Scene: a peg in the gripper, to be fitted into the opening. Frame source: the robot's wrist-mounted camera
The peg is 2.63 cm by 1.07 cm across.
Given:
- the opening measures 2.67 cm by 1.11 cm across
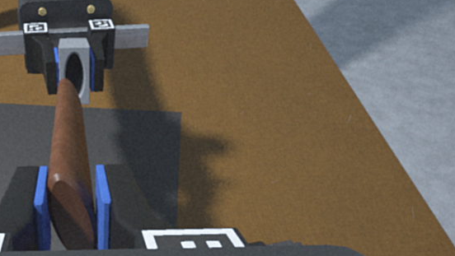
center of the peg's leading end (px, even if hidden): (70, 102)
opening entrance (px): (74, 77)
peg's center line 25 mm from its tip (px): (70, 116)
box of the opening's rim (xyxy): [65, 53, 83, 98]
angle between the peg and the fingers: 1 degree

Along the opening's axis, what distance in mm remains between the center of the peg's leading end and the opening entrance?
Can't tell exactly when looking along the axis: about 34 to 59 mm. A side view would help.

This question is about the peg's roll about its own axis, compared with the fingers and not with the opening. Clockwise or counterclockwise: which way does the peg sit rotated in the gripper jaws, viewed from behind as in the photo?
Counterclockwise

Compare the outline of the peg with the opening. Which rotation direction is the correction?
Clockwise

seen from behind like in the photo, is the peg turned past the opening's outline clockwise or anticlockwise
anticlockwise

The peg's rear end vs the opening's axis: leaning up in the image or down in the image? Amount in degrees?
0 degrees

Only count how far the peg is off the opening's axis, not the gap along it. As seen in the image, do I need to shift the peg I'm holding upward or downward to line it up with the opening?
upward

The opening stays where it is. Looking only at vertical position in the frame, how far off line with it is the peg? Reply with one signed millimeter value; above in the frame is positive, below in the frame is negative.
-6.1 mm
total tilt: 0 degrees
